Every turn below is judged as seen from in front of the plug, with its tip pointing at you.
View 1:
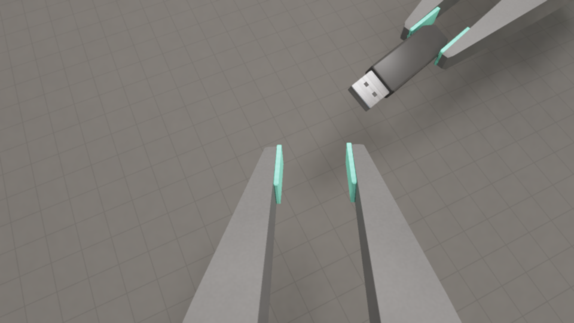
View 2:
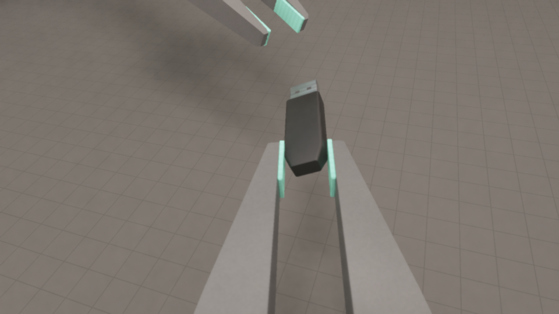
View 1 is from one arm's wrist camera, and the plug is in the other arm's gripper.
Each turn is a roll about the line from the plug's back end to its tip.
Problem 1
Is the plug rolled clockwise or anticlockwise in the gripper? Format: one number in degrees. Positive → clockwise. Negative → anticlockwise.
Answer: 18.3

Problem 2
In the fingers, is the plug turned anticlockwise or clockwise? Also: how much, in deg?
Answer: clockwise, 18.3°
